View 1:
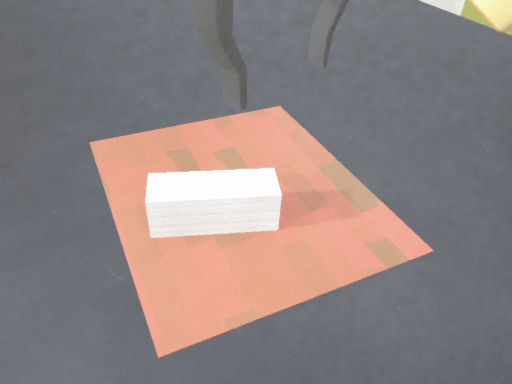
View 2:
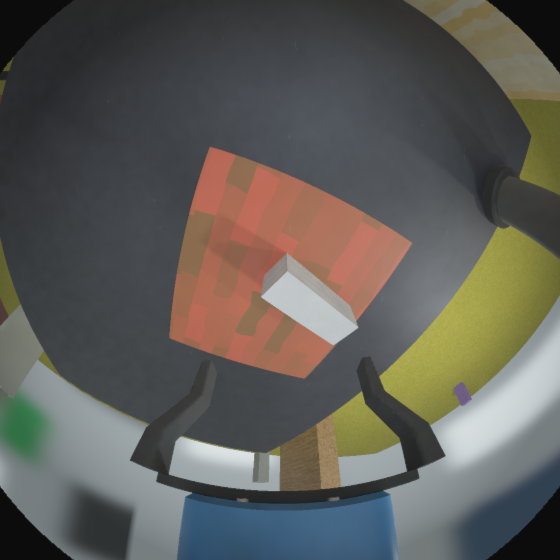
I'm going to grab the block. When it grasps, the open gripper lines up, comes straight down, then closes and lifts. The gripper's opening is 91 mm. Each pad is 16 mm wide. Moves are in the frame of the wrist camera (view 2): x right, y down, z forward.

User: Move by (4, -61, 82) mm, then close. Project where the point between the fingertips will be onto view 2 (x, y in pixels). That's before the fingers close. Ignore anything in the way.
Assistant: (288, 273)

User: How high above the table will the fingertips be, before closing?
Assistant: 36 mm

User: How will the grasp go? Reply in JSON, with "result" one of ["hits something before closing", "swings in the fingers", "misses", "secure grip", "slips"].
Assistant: {"result": "slips"}

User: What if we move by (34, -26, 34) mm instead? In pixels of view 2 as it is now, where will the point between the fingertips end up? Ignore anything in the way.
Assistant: (330, 318)

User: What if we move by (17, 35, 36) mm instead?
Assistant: (305, 389)

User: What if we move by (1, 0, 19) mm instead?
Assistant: (287, 358)

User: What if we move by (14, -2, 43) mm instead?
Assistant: (303, 345)
